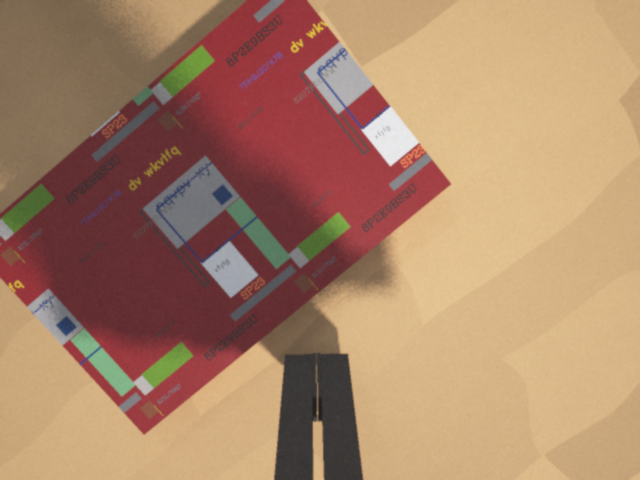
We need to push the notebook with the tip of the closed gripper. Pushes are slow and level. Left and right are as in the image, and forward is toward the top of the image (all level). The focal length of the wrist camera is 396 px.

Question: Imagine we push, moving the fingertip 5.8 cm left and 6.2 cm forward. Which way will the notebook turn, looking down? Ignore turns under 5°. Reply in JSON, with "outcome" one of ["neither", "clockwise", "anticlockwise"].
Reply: {"outcome": "clockwise"}

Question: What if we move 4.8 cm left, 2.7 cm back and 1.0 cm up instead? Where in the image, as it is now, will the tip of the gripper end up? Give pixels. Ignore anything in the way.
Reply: (188, 444)

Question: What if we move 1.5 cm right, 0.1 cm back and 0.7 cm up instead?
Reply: (356, 375)

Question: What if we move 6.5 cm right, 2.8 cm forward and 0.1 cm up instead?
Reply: (482, 296)
